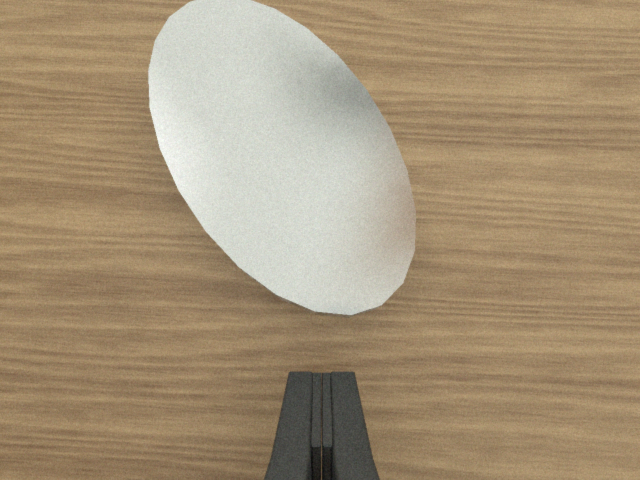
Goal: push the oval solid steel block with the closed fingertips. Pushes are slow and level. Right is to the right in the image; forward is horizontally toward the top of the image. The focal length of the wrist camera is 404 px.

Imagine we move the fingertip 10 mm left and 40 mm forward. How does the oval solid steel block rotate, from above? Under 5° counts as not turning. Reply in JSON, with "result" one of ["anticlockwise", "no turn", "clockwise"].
{"result": "no turn"}

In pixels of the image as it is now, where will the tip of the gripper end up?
(289, 269)
